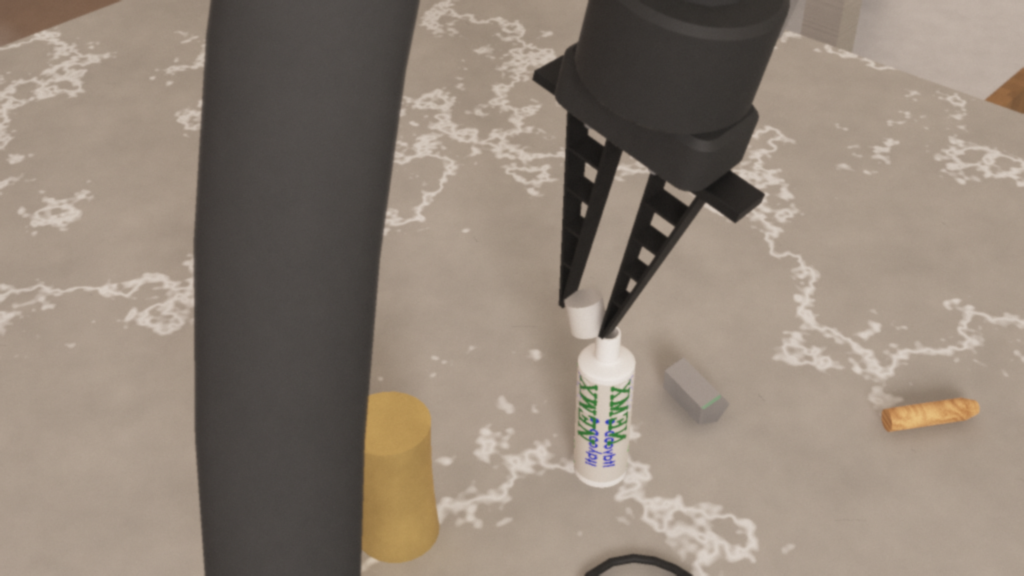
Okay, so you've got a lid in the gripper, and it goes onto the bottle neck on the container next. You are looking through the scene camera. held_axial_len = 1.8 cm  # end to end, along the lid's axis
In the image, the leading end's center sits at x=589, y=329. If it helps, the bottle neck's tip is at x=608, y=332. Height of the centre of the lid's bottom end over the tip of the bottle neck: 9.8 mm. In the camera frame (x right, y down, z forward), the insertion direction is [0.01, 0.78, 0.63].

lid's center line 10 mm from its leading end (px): x=586, y=311
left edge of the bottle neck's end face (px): x=595, y=331
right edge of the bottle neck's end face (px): x=621, y=332
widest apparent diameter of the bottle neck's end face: 25 px
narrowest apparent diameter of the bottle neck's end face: 17 px
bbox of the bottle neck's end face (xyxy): [595, 323, 621, 340]
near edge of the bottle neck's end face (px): x=608, y=340
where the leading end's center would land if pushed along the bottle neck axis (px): x=589, y=344
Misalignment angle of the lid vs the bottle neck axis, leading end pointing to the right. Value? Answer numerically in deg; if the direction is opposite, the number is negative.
12.7
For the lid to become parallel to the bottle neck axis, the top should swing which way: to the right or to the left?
right
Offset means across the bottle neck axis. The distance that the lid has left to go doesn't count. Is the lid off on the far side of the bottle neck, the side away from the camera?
No
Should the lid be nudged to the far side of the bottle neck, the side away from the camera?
Yes
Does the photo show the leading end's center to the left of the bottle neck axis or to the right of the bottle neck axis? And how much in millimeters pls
left, 9.2 mm
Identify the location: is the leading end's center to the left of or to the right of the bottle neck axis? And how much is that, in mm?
left, 9.2 mm
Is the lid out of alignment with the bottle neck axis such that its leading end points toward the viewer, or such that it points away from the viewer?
toward
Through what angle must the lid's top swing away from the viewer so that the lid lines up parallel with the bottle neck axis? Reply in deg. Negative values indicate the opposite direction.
-9.7
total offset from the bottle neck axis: 13.4 mm
